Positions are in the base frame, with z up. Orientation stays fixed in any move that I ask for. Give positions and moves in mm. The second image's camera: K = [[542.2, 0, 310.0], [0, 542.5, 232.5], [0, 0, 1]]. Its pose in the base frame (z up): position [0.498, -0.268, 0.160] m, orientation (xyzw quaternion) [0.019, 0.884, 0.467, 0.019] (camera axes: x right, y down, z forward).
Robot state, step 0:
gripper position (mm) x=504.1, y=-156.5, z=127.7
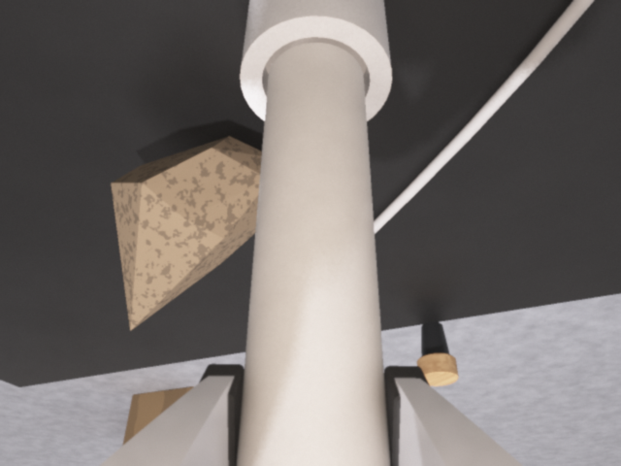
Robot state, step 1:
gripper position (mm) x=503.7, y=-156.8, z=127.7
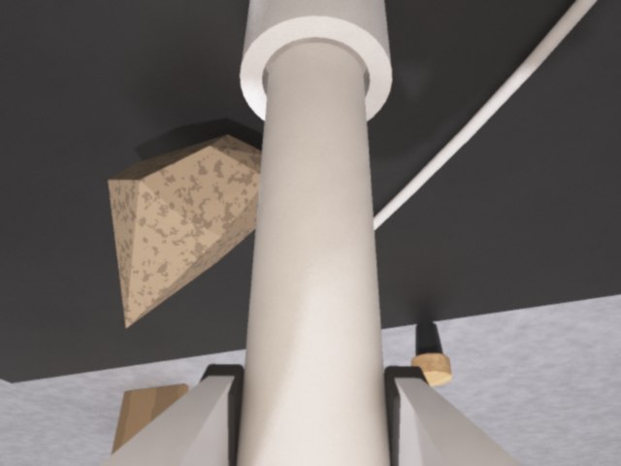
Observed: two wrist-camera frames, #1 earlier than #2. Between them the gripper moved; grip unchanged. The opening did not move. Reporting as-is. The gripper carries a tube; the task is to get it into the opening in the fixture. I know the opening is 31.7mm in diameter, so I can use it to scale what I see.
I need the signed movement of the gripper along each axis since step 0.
x=-0.4, y=-0.3, z=0.0
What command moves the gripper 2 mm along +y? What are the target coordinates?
x=503.7, y=-154.8, z=127.7
